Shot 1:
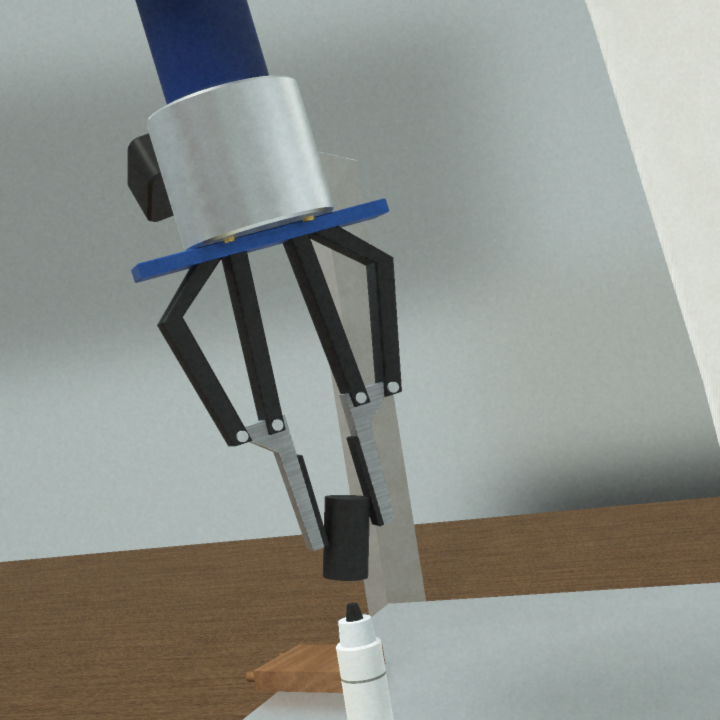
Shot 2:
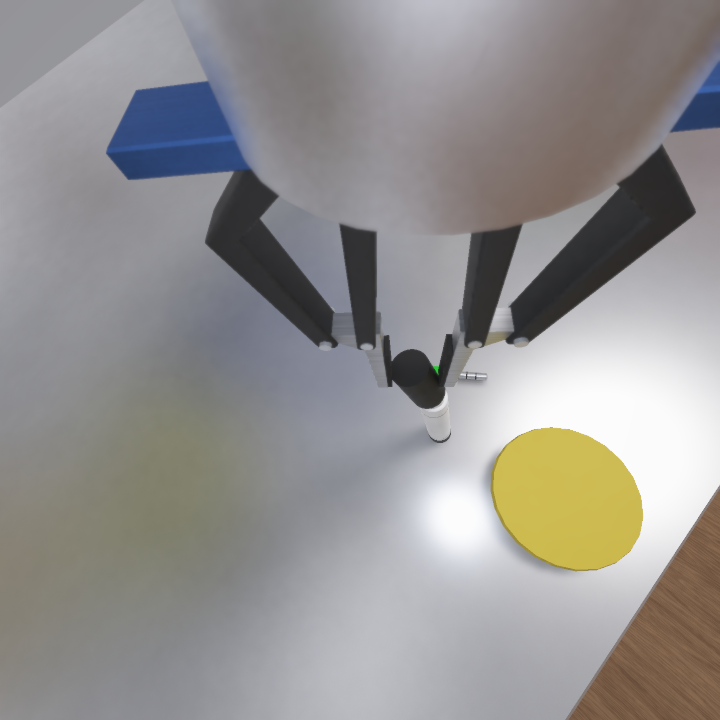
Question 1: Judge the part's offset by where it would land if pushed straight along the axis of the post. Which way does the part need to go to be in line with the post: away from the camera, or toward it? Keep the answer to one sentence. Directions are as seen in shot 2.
It needs to go away from the camera.
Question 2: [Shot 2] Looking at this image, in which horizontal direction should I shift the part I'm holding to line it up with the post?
To the right.
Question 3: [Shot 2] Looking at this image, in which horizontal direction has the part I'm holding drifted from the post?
To the left.
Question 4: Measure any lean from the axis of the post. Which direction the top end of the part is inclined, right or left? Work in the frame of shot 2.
It is inclined to the left.
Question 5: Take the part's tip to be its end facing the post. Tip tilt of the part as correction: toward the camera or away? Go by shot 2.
As correction, the tip should be tilted 3° away from the camera.
